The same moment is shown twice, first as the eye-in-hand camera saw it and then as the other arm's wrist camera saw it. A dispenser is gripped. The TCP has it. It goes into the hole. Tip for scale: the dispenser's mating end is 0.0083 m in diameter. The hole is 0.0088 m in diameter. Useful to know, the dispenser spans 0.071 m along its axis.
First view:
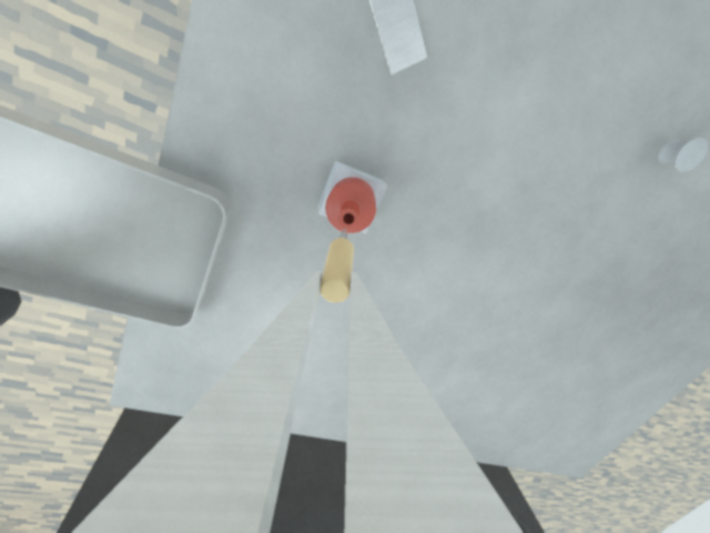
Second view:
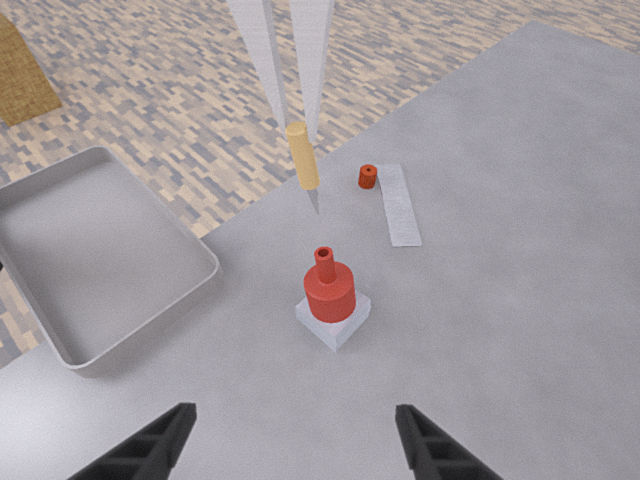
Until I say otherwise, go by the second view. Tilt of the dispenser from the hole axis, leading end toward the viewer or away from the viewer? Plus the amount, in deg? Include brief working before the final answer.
Leading end at (317, 214)
50 mm back along its center line: (303, 157)
If it were straight, that would be at (306, 152)
The difference has a component of 4.0 px toward the viewer
At about 0.87 px/mm, that's 4.0 / 0.87 = 4.6 mm
Its back end leans asin(4.6 / 50) = 5° that way, so its leading end points away from the viewer
=> away, 5°
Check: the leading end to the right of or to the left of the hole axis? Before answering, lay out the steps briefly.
Leading end at (317, 214), hole at (323, 252)
Gap along the axis ≈ 36.7 mm
Pushed straight in, it lands at (324, 249)
Its miss has a component of 1.5 px to the right
Scale that way ≈ 1.29 px/mm
Offset = 1.5 / 1.29 = 1.2 mm
=> right
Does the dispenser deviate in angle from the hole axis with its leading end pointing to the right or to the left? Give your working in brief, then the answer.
Leading end at (317, 214)
50 mm back along its center line: (303, 157)
If it were straight, that would be at (306, 152)
The difference has a component of 3.8 px to the left
At about 1.65 px/mm, that's 3.8 / 1.65 = 2.3 mm
Its back end leans asin(2.3 / 50) = 3° that way, so its leading end points to the right
=> right
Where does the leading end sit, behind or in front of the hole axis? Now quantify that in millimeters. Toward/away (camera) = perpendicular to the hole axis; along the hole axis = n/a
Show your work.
The second view: leading end at (317, 214), hole at (323, 252)
The first view: leading end at (344, 228), hole at (348, 218)
Let g be the gap along the axis, d the offset away from the second view's camera, and s the offset to the right in the second view
s ≈ 1.2 mm
In the second view it looks 27.6 mm out along the axis: 0.69 g + 0.72 d = 27.6
In the first view it looks 6.4 mm out along the axis: 0.25 g - 0.75 d - 0.61 s = 6.4
Solving: g = 37.0 mm, d = 2.8 mm
=> behind, 2.8 mm
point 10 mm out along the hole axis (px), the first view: (347, 222)
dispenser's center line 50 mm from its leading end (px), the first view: (338, 267)
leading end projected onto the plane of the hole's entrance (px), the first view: (348, 214)
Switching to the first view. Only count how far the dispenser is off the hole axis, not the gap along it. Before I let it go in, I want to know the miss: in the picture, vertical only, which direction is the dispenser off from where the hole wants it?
Up
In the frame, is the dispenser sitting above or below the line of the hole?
Above
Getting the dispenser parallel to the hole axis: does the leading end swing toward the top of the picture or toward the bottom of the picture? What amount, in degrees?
down, 6°
